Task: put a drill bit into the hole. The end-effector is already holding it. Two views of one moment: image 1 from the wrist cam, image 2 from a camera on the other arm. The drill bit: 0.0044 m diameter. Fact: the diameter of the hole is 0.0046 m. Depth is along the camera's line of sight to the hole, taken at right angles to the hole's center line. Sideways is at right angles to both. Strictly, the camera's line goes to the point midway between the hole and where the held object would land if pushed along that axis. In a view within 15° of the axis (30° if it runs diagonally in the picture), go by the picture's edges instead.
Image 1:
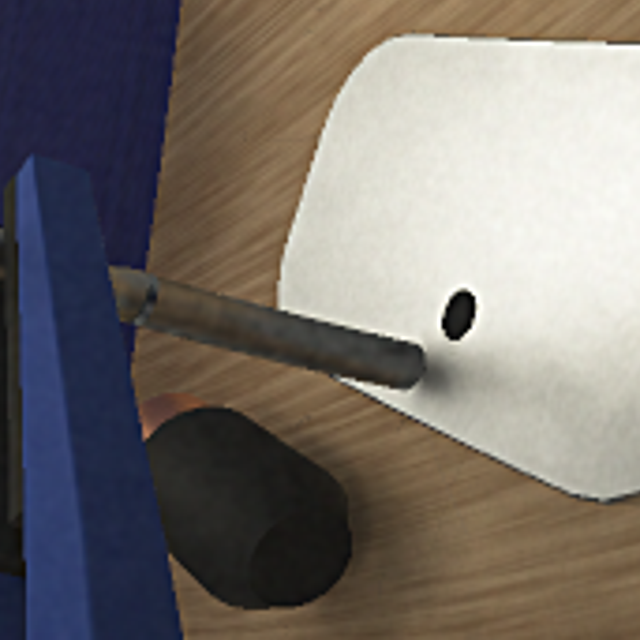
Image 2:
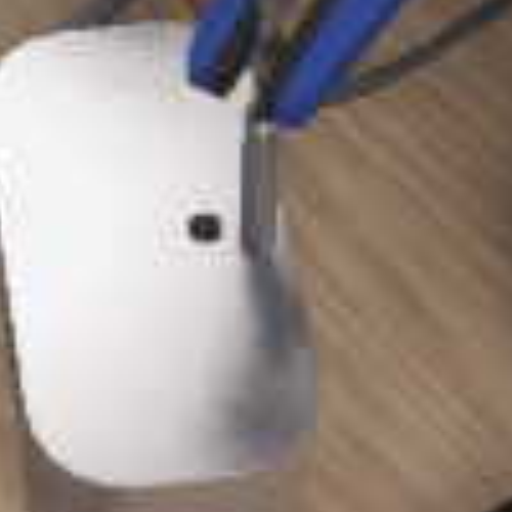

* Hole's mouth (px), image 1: (458, 315)
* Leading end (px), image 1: (412, 367)
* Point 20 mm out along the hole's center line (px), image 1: (259, 271)
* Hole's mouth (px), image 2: (204, 228)
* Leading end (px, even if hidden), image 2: (256, 247)
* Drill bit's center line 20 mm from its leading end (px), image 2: (261, 151)
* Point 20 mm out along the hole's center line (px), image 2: (211, 131)
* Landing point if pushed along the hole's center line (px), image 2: (256, 248)
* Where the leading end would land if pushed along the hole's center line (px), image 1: (414, 368)
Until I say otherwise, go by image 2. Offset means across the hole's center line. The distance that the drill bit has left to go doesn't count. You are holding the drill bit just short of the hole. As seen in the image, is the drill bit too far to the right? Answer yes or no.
Yes
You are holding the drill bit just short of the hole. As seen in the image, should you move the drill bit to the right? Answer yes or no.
No
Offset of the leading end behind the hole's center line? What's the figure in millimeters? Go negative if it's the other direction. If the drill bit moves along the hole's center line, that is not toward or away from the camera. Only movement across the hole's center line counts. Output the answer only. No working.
-2.1
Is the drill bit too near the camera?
Yes
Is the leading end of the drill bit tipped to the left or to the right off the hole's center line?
Right
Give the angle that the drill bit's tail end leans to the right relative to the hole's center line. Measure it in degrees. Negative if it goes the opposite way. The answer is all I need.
-2
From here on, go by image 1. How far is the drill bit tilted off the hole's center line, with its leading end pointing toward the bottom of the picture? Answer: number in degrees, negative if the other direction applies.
2
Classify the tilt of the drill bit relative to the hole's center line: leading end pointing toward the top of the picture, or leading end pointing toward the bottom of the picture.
Down
